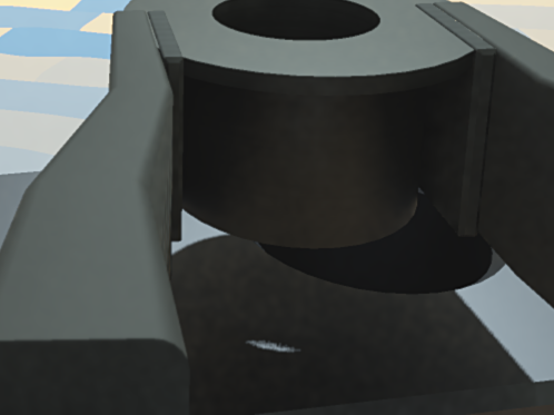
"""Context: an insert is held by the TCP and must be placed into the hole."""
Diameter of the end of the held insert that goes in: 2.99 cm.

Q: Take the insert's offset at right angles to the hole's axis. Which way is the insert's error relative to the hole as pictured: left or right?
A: Left

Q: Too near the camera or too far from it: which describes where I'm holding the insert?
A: Too near the camera.
